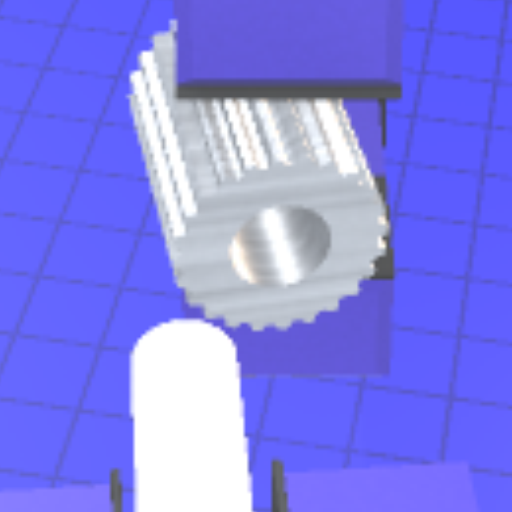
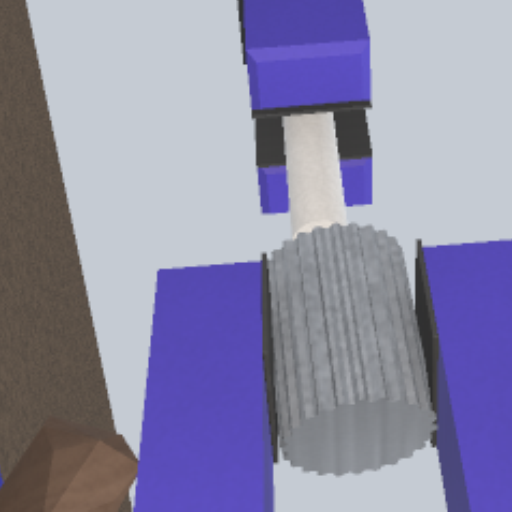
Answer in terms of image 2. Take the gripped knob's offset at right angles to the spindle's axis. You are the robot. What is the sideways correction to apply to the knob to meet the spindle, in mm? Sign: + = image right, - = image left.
-1.5 mm
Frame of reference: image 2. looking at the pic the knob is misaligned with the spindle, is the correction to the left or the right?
to the left
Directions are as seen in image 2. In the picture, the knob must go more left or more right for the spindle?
More left
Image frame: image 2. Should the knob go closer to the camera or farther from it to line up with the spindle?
Farther
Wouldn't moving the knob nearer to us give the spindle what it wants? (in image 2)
No
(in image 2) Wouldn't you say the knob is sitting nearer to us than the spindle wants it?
Yes
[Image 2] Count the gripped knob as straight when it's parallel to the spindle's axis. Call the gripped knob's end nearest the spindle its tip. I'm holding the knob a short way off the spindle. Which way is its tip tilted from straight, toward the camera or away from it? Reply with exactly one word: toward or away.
toward
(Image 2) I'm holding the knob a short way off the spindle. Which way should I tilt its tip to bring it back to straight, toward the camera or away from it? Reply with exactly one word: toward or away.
away
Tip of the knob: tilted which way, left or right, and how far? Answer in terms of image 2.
2° to the left
